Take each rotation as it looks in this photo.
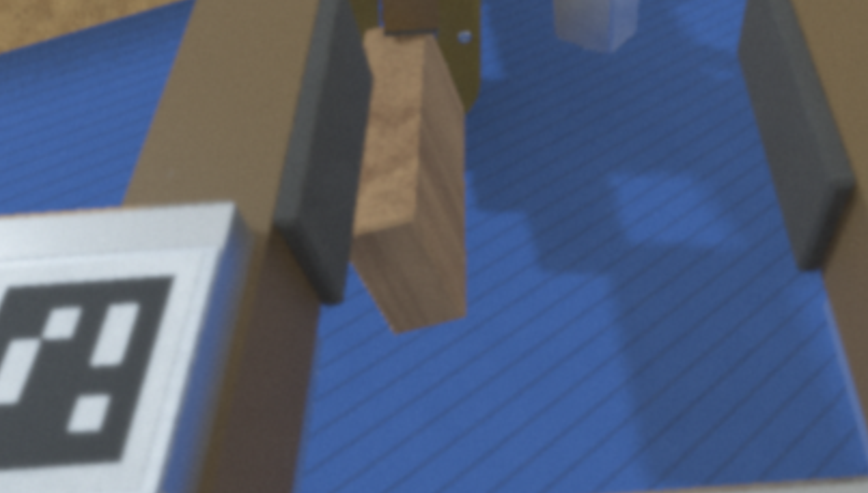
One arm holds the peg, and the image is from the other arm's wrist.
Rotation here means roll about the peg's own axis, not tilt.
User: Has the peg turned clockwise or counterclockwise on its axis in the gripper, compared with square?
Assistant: counterclockwise

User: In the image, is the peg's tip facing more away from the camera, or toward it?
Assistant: toward
